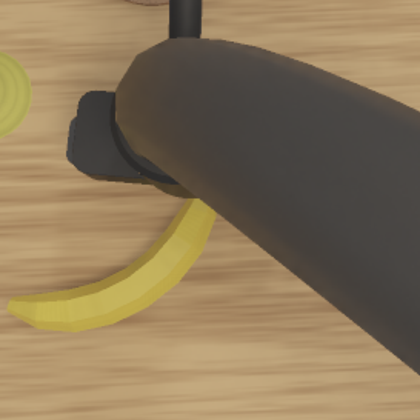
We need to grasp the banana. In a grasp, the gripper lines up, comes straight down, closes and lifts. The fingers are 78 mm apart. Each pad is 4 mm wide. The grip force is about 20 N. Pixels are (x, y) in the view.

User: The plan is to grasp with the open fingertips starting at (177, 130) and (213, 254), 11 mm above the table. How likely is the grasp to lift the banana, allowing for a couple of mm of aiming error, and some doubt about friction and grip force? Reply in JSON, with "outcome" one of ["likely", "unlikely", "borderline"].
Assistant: {"outcome": "unlikely"}
